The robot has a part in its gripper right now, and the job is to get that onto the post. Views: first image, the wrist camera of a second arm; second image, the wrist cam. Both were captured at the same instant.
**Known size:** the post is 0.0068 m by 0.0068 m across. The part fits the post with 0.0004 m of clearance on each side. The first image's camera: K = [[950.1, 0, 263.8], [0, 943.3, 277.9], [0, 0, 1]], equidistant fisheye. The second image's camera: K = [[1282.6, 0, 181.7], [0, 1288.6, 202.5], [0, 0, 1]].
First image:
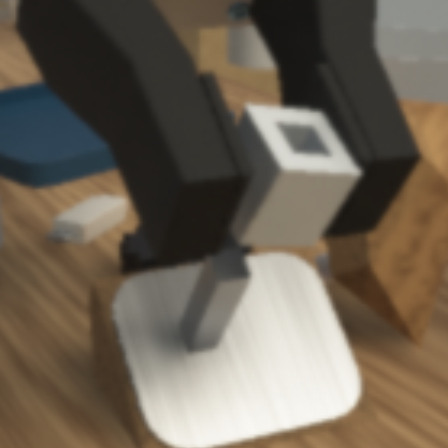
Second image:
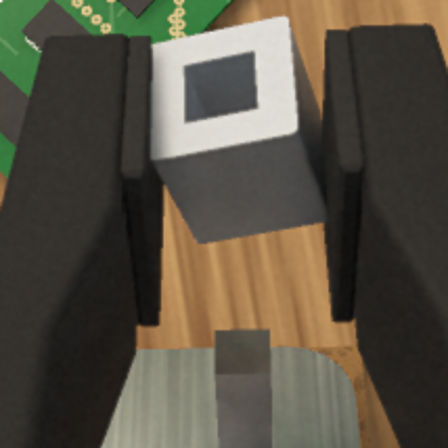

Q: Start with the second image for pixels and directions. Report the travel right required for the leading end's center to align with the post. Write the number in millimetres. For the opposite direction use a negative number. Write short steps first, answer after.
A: Leading end at (260, 177), post at (242, 351)
Gap along the axis ≈ 24.7 mm
Pushed straight on, it lands at (261, 319)
Its miss has a component of 19.8 px right
Scale that way ≈ 8.11 px/mm
Offset = 19.8 / 8.11 = 2.4 mm
=> -2.4
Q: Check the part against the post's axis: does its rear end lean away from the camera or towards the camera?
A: Towards
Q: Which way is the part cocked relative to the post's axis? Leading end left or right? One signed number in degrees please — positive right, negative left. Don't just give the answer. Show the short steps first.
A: Leading end at (260, 177)
10 mm back along its center line: (236, 124)
If it were straight, that would be at (259, 109)
The difference has a component of 22.7 px left
At about 9.53 px/mm, that's 22.7 / 9.53 = 2.4 mm
Its rear end leans asin(2.4 / 10) = 14° that way, so its leading end points right
=> 14
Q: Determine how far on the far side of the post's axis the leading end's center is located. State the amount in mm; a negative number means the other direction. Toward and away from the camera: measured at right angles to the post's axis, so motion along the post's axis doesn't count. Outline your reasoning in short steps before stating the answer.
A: The second image: leading end at (260, 177), post at (242, 351)
The first image: leading end at (259, 214), post at (230, 264)
Let g be the gap along the axis, d the offset away from the second image's camera, and s the offset to the right in the second image
s ≈ 2.4 mm
In the second image it looks 19.0 mm out along the axis: 0.61 g + 0.79 d - 0.01 s = 19.0
In the first image it looks 9.6 mm out along the axis: 0.57 g - 0.65 d - 0.51 s = 9.6
Solving: g = 24.7 mm, d = 5.0 mm
=> 5.0
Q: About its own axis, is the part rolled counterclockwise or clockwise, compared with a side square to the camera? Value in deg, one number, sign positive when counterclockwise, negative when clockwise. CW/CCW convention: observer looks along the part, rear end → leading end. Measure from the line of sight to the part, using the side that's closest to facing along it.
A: -16
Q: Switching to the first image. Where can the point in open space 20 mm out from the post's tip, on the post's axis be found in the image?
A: (257, 204)
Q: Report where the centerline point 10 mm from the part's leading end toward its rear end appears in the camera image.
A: (285, 169)
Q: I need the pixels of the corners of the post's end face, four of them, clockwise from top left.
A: (208, 252), (241, 247), (252, 277), (218, 282)
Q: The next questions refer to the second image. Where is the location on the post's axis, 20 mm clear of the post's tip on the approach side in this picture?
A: (239, 239)
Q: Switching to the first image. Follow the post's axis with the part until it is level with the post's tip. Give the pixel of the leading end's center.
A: (225, 288)
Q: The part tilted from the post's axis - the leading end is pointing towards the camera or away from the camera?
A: Towards
